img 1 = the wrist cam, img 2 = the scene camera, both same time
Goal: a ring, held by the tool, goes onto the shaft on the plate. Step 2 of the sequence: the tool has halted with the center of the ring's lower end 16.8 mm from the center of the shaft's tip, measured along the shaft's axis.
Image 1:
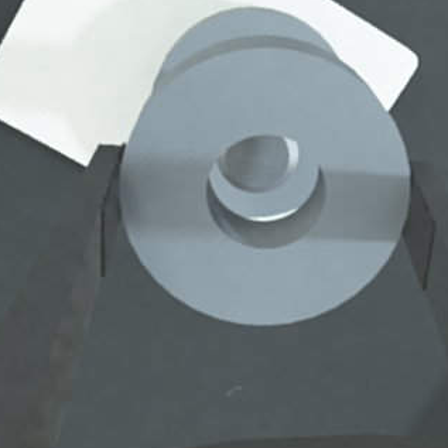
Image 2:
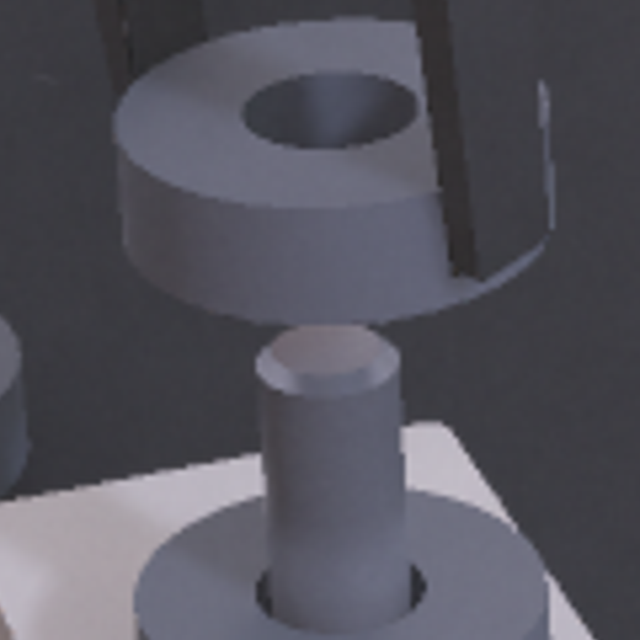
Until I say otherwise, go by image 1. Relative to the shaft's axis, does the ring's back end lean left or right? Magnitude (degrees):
0.0°
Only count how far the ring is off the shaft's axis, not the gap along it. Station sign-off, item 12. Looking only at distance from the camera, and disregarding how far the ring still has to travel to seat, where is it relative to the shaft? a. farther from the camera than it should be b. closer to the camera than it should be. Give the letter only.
b
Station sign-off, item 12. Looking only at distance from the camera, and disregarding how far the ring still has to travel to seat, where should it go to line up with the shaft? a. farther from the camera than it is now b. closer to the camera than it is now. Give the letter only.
a
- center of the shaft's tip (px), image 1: (257, 156)
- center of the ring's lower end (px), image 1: (263, 168)
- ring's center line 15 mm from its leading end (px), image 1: (266, 191)
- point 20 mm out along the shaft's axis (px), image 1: (259, 183)
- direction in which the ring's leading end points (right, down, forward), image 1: [-0.07, -0.30, 0.95]
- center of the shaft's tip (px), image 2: (326, 348)
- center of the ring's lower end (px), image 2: (336, 225)
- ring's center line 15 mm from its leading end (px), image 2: (330, 117)
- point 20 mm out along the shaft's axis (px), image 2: (318, 206)
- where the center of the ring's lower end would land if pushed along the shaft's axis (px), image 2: (343, 343)
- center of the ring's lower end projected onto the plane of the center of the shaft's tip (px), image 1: (261, 146)
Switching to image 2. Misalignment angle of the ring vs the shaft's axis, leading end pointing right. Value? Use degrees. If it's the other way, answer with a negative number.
0.0
